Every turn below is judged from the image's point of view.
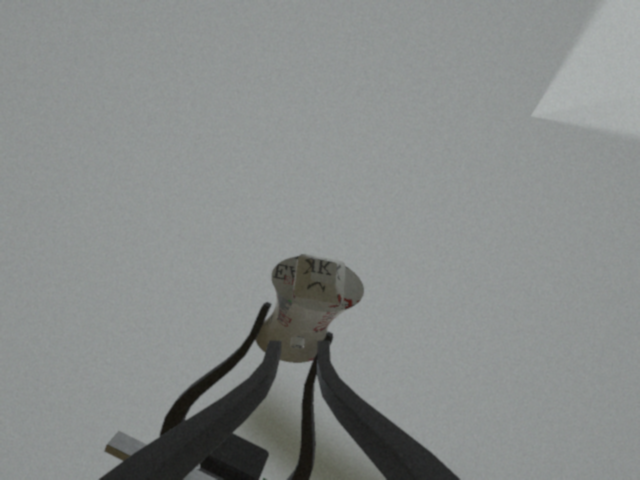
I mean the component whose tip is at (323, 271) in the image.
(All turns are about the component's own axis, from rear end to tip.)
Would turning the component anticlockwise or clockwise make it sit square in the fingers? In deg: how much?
clockwise, 18°
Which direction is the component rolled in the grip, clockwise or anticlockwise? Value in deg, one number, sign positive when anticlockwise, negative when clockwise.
18
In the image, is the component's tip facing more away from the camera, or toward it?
toward
